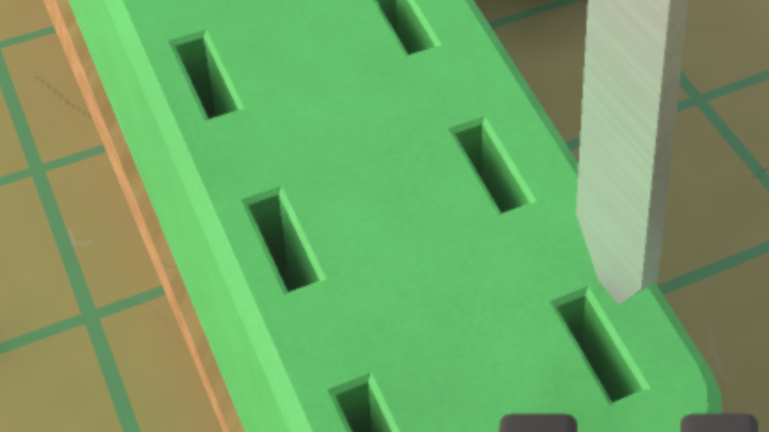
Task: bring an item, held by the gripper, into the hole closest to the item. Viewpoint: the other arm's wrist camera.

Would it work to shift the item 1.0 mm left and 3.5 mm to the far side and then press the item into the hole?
No. That move goes the wrong way. Roll the item 7° clockwise, as seen from its tail end. Move the item 1.0 mm left and 3.5 mm to the near side. Then push it straight in.
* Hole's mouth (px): (598,344)
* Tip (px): (612,290)
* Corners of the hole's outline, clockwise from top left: (556,303), (586,291), (643,386), (612,399)
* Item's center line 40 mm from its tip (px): (632,44)
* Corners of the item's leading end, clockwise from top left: (598,280), (606,275), (627,300), (618,304)
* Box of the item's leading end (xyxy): [598, 275, 627, 304]
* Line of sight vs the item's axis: 38°
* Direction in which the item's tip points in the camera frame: [-0.07, 0.75, 0.66]
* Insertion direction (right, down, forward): [-0.08, 0.73, 0.68]
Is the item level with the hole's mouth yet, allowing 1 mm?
No
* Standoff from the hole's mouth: 6.1 mm
